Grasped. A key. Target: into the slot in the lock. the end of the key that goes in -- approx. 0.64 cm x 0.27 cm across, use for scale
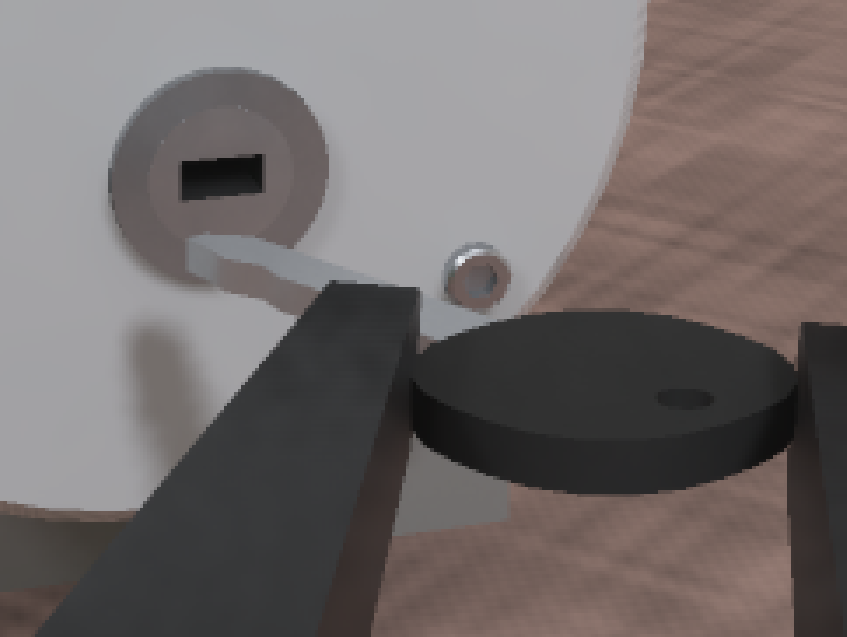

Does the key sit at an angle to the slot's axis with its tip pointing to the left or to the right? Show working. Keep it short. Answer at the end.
Tip at [196, 252]
50 mm back along its center line: [657, 415]
If it were straight, that would be at [374, 535]
The difference has a component of 310.5 px to the right
At about 14.67 px/mm, that's 310.5 / 14.67 = 21.2 mm
Its back end leans asin(21.2 / 50) = 25° that way, so its tip points to the left
=> left
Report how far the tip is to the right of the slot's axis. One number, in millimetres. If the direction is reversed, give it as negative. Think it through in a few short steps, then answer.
Tip at [196, 252], slot at [221, 177]
Gap along the axis ≈ 11.6 mm
Pushed straight in, it lands at [165, 202]
Its miss has a component of 57.0 px to the left
Scale that way ≈ 11.79 px/mm
Offset = 57.0 / 11.79 = 4.8 mm
=> -4.8
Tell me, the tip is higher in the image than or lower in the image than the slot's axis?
lower
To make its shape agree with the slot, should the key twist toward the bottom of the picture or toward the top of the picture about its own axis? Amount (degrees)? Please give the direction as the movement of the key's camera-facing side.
2 deg down
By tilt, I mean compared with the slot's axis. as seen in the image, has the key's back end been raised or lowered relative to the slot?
it's been raised.
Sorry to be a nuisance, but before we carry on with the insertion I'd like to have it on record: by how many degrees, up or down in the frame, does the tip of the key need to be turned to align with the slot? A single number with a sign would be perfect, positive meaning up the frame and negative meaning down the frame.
+3°
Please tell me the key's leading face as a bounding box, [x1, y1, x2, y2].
[186, 233, 206, 271]
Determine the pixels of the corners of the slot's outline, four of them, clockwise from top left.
[179, 161], [263, 153], [263, 192], [179, 201]
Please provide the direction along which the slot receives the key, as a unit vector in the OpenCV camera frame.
[-0.32, -0.24, 0.92]
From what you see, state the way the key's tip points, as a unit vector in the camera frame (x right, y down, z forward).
[-0.69, -0.12, 0.71]
